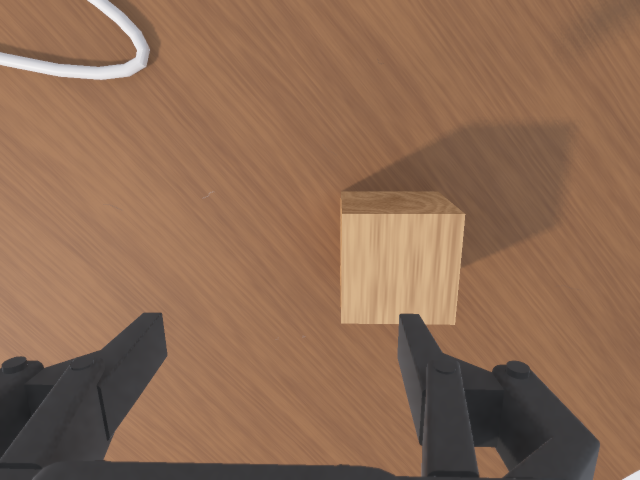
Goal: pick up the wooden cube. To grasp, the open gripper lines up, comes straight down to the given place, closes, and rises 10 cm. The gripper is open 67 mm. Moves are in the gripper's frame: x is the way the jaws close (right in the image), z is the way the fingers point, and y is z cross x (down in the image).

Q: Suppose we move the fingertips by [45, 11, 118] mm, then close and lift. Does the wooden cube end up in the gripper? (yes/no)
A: yes

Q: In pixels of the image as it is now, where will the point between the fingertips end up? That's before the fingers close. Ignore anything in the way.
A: [389, 245]

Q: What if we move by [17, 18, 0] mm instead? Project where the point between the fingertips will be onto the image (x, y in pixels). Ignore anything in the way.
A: [339, 389]

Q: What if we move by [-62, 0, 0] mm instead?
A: [67, 334]

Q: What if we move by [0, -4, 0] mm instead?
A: [279, 322]

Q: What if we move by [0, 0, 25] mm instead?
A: [289, 299]

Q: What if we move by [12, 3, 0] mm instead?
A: [321, 346]

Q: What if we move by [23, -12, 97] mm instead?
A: [350, 215]

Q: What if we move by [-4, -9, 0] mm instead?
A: [263, 307]

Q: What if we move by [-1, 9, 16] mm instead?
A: [285, 334]
